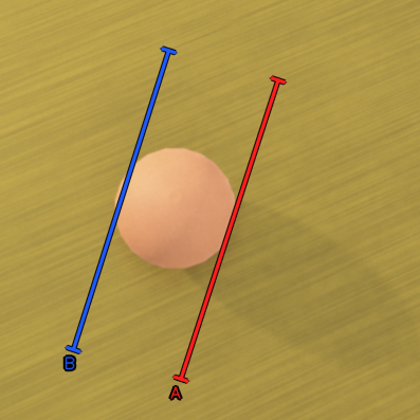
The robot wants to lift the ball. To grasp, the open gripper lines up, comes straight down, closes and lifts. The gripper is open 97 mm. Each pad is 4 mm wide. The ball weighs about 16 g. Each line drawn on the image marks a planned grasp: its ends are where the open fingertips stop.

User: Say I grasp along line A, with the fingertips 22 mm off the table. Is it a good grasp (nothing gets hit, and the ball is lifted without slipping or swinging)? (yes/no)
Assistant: no
